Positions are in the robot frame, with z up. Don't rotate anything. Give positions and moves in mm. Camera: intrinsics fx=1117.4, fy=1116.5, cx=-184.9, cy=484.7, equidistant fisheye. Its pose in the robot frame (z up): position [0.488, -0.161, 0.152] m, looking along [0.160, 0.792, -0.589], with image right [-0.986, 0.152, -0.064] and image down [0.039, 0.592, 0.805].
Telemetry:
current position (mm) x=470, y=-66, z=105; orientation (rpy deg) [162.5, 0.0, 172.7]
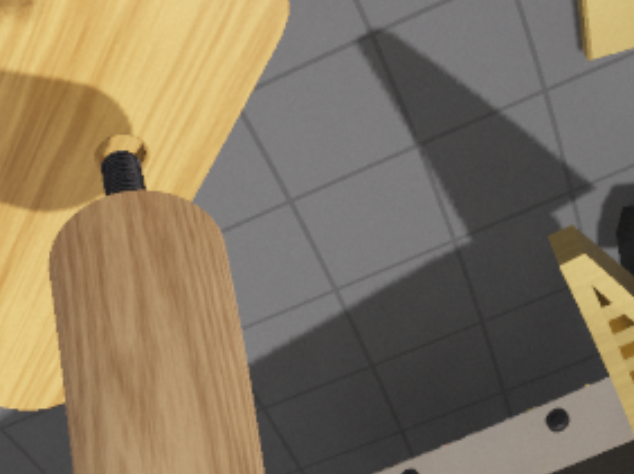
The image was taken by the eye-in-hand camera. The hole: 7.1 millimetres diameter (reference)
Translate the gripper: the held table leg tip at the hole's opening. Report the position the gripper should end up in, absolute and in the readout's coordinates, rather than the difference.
x=470, y=-67, z=105
